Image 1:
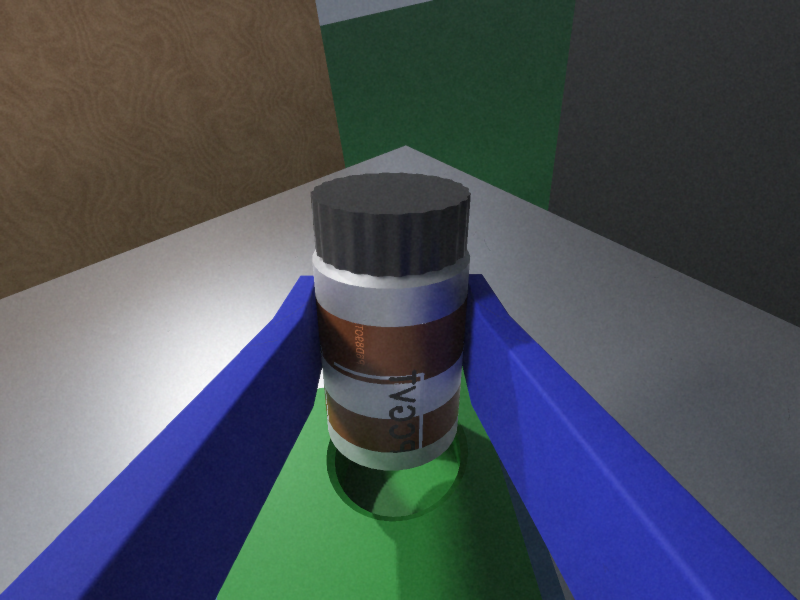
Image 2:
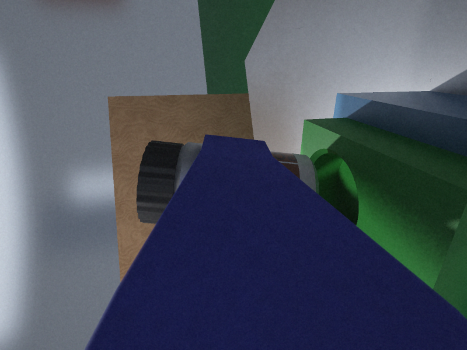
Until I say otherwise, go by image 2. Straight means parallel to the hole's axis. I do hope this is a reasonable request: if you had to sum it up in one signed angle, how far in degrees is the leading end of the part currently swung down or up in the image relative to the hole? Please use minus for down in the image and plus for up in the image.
-12°
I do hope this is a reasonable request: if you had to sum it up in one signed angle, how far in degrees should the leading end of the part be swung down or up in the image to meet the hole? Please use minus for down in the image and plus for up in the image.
+12°
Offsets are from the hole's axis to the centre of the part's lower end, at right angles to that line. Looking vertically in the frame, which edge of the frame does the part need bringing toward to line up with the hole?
The bottom edge
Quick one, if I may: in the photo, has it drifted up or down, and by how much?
Up, 0.9 mm
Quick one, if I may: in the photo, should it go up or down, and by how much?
Down, 0.9 mm
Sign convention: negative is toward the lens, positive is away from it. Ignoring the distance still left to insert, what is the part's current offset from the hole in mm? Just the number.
1.2
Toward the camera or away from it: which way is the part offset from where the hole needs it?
Away
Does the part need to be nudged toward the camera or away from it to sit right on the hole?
Toward it
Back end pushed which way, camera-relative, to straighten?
Toward the camera.
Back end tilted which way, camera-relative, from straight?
Away from the camera.
